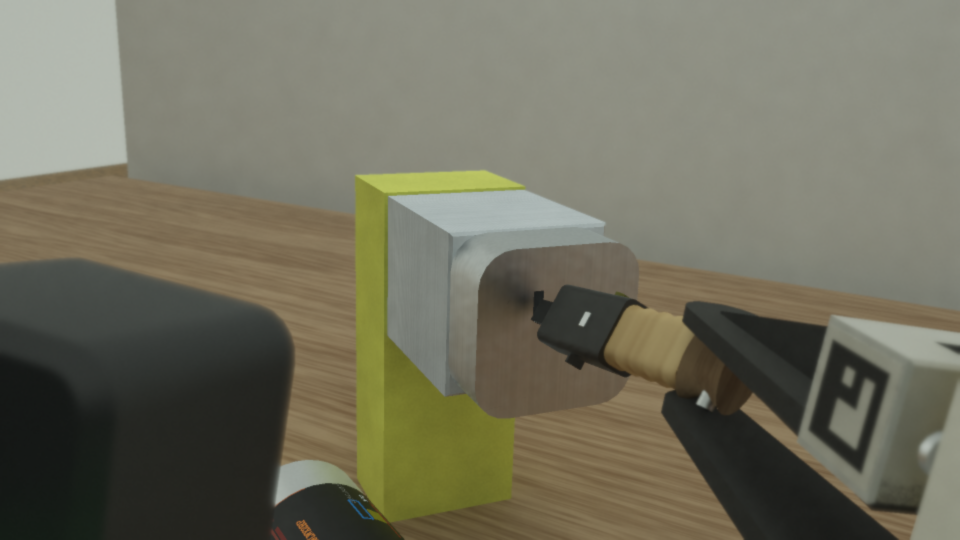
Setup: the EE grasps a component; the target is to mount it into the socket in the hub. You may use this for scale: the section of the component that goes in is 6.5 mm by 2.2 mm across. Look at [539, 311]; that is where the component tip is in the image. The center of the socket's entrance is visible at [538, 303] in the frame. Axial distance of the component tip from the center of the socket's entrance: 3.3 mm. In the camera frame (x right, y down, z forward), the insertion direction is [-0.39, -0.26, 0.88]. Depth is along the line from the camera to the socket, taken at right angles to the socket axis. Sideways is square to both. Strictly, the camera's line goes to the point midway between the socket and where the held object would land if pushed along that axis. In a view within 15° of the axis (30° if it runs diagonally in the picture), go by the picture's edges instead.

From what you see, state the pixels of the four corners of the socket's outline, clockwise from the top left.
[534, 291], [544, 290], [542, 315], [532, 316]

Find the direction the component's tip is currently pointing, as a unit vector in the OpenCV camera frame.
[-0.38, -0.09, 0.92]

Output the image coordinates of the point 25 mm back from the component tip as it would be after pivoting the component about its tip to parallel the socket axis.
[584, 341]

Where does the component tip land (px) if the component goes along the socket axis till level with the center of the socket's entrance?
[533, 307]

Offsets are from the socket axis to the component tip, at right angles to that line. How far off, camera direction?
0.6 mm too close to the camera.

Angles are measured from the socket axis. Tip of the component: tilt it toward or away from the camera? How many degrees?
Toward, 7°

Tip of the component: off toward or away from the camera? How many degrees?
Away, 7°

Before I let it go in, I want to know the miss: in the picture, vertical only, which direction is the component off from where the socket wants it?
Down

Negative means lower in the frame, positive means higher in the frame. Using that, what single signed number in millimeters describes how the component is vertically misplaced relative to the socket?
-1.6 mm

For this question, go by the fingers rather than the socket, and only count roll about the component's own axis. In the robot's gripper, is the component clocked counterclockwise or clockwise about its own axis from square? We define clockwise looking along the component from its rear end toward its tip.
Clockwise

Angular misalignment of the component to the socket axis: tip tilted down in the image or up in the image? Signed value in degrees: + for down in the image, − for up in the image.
+8

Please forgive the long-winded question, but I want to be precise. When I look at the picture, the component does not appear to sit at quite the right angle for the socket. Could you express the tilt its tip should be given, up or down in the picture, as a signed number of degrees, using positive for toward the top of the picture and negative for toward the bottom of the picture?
+8°

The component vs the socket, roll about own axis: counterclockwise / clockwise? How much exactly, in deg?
34° clockwise
